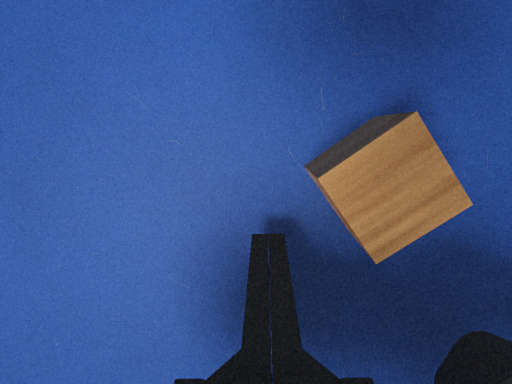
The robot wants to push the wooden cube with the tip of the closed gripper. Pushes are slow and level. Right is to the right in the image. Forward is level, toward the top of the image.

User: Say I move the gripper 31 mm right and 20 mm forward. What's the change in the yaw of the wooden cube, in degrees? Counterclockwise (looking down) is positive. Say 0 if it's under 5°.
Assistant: 0
